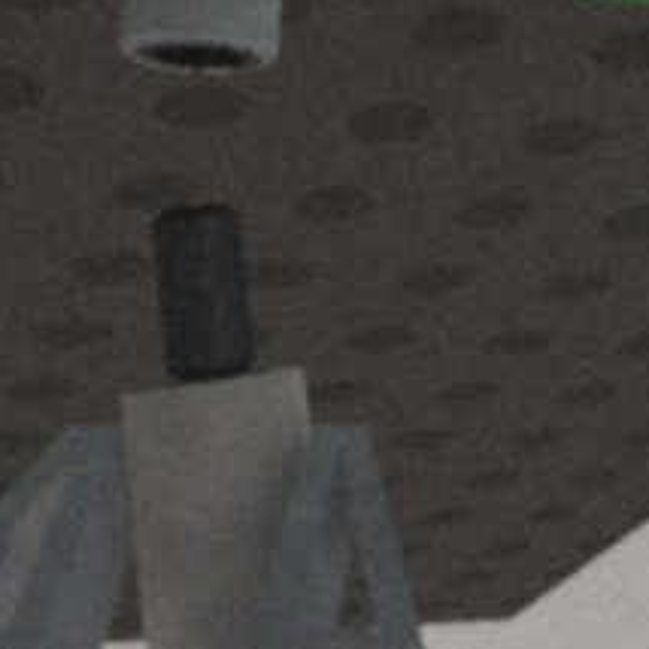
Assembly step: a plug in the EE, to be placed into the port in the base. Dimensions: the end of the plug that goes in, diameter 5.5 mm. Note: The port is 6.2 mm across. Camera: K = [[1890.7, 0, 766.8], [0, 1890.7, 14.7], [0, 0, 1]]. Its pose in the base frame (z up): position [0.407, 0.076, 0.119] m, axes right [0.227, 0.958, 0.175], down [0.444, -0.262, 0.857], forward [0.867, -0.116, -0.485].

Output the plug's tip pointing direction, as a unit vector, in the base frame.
[-0.36, 0.11, -0.93]

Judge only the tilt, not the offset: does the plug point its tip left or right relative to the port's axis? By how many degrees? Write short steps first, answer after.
Tip at (195, 206)
20 mm back along its center line: (228, 523)
If it were straight, that would be at (169, 530)
The difference has a component of 58.5 px right
At about 16.79 px/mm, that's 58.5 / 16.79 = 3.5 mm
Its back end leans asin(3.5 / 20) = 10° that way, so its tip points left
Final answer: Left, 10°

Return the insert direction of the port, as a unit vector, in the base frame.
[-0.20, 0.22, -0.95]

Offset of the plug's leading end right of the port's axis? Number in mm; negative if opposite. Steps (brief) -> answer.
Tip at (195, 206), port at (198, 56)
Gap along the axis ≈ 9.8 mm
Pushed straight in, it lands at (207, 58)
Its miss has a component of 8.6 px right
Scale that way ≈ 15.99 px/mm
Offset = 8.6 / 15.99 = 0.5 mm
Final answer: 0.5

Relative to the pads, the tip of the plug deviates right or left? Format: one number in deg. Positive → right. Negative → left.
-8

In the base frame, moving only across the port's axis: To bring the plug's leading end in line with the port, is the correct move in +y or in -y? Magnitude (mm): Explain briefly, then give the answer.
Move right ≈ -0.5 mm, along [0.50, 0.86, 0.10]
Move away from the camera ≈ -0.5 mm, along [0.84, -0.45, -0.29]
y: -0.5 × 0.86 + -0.5 × -0.45 = -0.2 mm
Final answer: -y, 0.2 mm

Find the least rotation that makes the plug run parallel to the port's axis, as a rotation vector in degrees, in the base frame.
[6, -9, -3]

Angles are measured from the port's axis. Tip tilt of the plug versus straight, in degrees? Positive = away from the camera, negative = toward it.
-5°

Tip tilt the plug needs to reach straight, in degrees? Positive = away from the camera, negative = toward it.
+5°

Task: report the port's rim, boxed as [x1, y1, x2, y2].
[148, 44, 247, 67]

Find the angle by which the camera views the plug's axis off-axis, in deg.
87°

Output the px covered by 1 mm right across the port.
16.0

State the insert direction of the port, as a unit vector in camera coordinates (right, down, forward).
[0.00, -0.97, 0.26]
